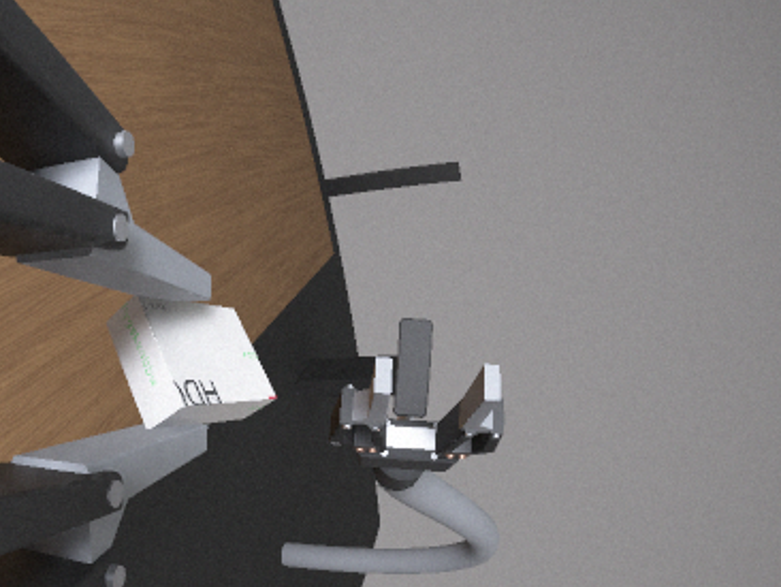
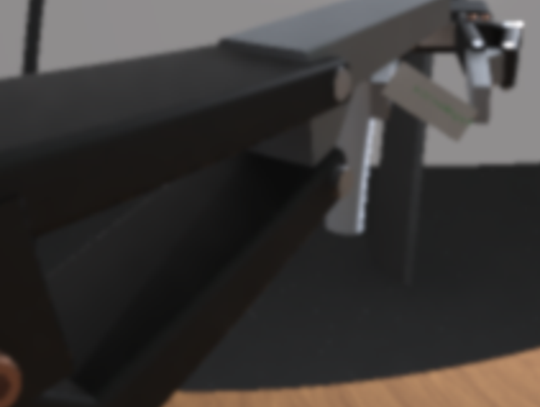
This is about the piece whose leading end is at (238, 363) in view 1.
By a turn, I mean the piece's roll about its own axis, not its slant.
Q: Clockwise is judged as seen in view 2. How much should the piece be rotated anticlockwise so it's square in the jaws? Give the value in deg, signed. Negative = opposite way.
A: 31
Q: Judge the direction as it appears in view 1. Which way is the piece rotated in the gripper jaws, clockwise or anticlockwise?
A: anticlockwise
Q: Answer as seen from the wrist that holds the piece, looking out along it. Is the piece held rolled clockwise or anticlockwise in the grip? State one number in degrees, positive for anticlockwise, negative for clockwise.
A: 31
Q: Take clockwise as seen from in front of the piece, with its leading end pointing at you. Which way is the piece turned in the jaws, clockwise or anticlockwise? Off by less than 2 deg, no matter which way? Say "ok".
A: clockwise
